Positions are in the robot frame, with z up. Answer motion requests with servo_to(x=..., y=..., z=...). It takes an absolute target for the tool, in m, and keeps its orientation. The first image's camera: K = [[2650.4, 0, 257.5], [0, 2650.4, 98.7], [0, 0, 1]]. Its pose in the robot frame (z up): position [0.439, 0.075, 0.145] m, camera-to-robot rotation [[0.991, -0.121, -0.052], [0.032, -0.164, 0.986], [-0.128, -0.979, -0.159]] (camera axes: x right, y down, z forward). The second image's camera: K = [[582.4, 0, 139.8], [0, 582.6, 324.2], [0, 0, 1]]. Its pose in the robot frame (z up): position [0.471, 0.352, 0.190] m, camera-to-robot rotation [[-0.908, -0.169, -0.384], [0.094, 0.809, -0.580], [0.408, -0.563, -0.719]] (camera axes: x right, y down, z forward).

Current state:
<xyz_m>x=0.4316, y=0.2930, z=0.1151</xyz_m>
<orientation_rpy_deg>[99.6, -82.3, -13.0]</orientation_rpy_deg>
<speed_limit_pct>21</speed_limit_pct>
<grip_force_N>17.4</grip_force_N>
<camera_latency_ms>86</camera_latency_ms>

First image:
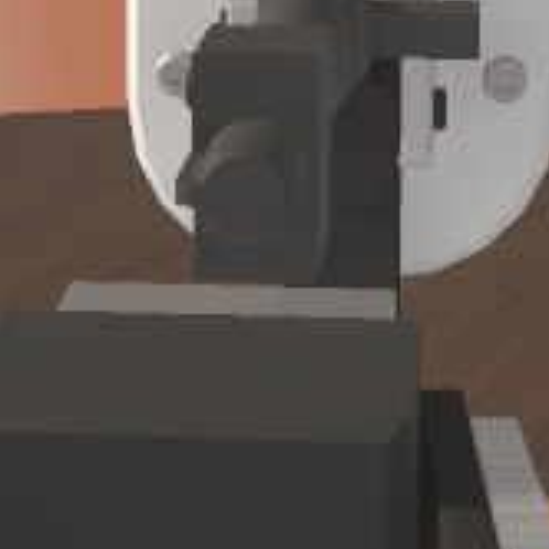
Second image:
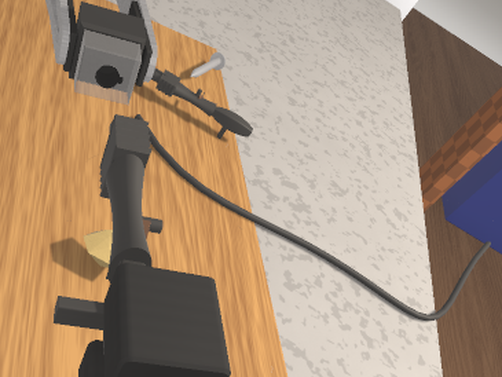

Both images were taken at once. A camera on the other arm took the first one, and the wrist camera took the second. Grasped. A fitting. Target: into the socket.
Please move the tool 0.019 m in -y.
servo_to(x=0.4316, y=0.2740, z=0.1151)
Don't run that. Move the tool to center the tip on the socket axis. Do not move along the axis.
servo_to(x=0.4334, y=0.2931, z=0.1110)
